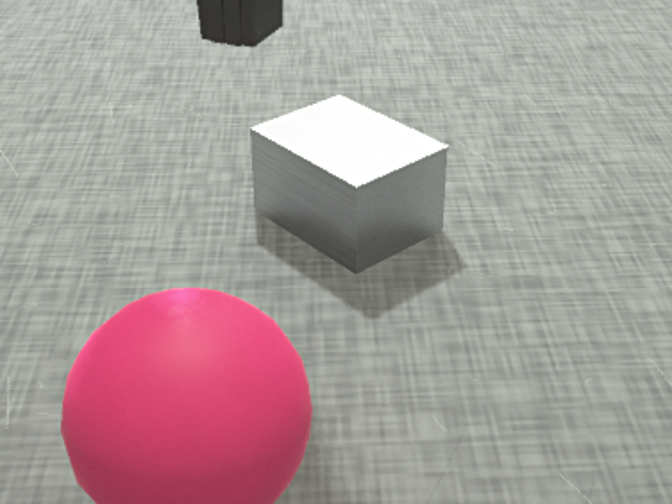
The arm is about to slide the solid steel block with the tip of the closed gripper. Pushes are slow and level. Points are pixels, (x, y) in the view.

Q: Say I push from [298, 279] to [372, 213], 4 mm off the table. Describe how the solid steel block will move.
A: It slides, and turns counterclockwise by about 30° (seen from above).
